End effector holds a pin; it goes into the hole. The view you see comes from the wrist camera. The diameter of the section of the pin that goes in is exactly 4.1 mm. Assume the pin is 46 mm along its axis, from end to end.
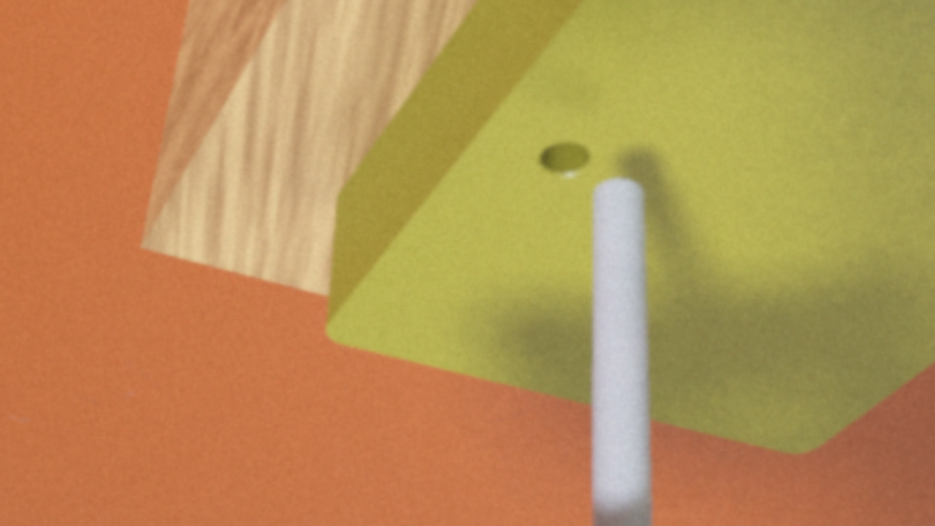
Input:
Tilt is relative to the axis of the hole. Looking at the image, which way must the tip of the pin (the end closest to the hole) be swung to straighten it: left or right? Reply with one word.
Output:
left
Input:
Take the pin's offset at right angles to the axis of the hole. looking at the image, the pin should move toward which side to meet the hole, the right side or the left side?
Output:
the left side
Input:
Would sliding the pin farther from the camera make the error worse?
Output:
No
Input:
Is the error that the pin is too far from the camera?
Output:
No
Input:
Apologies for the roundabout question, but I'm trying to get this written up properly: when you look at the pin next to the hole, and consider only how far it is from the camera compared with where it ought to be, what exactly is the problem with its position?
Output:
It's too close to the camera
